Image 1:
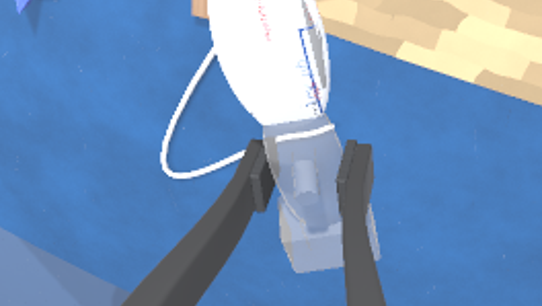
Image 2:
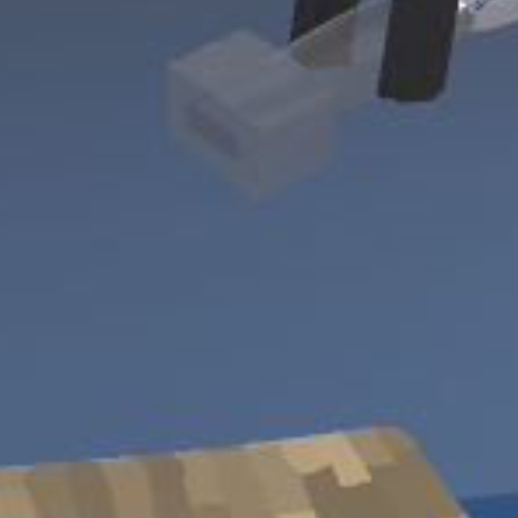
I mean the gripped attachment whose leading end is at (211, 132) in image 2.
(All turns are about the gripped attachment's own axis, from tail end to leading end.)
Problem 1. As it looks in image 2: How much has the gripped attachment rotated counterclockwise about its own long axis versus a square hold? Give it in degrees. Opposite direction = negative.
-12.5
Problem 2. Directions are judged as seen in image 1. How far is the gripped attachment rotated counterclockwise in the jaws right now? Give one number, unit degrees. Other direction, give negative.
12.5
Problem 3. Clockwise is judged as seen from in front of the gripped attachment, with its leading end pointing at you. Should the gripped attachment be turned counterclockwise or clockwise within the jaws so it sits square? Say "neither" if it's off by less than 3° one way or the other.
Counterclockwise
